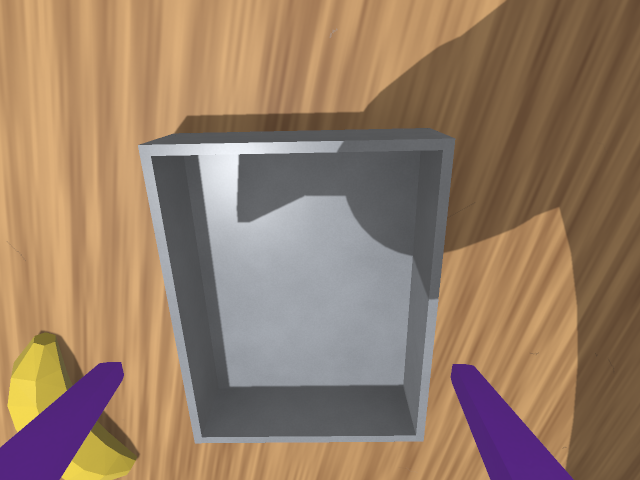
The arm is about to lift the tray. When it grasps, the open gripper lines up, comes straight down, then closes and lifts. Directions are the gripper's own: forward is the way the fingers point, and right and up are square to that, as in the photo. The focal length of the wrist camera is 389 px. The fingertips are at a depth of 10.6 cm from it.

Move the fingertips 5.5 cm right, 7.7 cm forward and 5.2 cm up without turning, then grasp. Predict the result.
A finger hits the tray on the way in.

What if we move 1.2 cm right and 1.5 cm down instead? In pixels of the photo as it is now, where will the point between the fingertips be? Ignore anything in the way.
[329, 412]

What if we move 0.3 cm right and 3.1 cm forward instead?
[304, 309]

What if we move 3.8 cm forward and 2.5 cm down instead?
[297, 355]

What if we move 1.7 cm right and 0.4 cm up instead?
[350, 359]

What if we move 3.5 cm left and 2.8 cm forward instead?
[192, 312]

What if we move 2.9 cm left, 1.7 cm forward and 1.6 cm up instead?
[193, 287]
